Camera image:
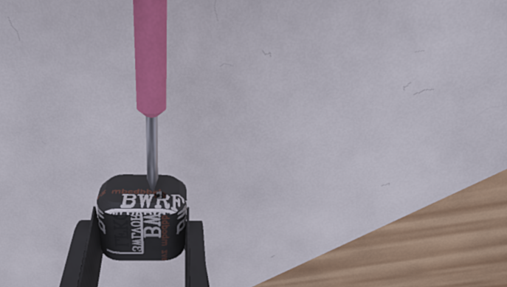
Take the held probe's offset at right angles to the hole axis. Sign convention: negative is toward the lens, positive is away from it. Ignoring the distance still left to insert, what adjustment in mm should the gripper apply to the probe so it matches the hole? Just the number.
-1
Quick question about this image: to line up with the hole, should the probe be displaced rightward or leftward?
It should be displaced rightward.
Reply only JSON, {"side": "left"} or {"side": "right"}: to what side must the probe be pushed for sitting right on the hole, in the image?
{"side": "right"}
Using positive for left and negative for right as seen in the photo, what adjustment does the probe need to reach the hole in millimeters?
-2 mm
